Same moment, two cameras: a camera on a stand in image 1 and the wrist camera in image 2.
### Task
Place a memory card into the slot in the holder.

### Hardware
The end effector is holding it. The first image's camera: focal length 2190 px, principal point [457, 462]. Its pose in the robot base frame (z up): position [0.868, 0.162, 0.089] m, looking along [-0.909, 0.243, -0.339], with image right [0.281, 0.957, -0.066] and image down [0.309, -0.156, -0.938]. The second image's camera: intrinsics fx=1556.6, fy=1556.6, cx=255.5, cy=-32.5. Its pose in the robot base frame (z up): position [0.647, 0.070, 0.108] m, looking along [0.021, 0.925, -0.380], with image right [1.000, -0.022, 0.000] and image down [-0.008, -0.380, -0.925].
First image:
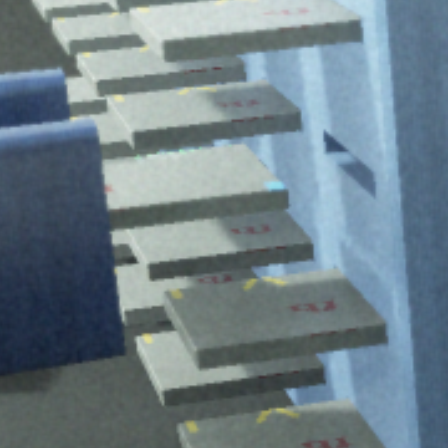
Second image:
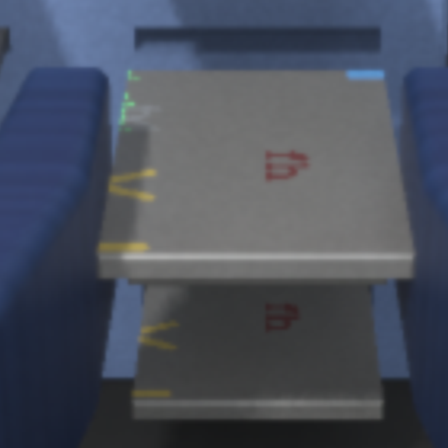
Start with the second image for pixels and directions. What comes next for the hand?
It's lined up and straight, so push it straight in.
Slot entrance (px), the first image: [348, 162]
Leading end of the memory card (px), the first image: [266, 174]
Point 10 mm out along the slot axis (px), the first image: [252, 174]
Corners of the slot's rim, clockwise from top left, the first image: [323, 128], [374, 172], [376, 199], [325, 153]
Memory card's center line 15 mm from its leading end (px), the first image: [120, 192]
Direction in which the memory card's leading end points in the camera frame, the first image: [0.96, -0.15, 0.22]
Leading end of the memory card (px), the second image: [255, 80]
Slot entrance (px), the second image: [257, 39]
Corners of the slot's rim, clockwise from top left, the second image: [133, 27], [381, 27], [380, 52], [134, 52]
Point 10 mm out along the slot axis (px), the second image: [257, 84]
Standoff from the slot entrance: 8.5 mm
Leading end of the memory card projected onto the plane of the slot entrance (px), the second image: [255, 41]
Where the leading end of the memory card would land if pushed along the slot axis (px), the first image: [348, 164]
